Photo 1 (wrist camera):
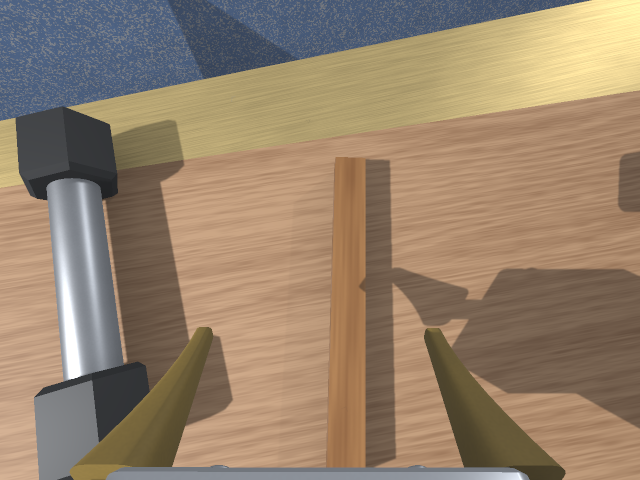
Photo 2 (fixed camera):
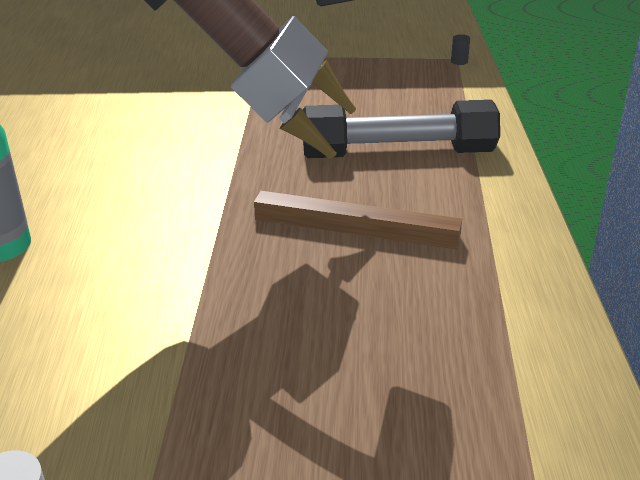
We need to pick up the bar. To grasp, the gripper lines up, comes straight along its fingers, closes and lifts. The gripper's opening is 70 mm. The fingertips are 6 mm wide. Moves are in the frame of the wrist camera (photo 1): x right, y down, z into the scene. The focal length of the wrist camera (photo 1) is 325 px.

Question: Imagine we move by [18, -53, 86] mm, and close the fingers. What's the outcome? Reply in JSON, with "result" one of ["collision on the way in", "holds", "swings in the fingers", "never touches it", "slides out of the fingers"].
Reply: {"result": "holds"}

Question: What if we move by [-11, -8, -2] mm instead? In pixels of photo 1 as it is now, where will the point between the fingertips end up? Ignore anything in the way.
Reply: [285, 309]

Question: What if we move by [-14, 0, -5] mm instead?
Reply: [273, 337]

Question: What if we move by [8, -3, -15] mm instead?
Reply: [348, 336]

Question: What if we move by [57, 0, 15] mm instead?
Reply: [469, 321]

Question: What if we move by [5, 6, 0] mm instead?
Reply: [333, 349]

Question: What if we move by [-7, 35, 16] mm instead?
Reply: [299, 412]

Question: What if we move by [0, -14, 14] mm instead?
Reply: [318, 284]

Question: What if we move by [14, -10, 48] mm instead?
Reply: [347, 282]
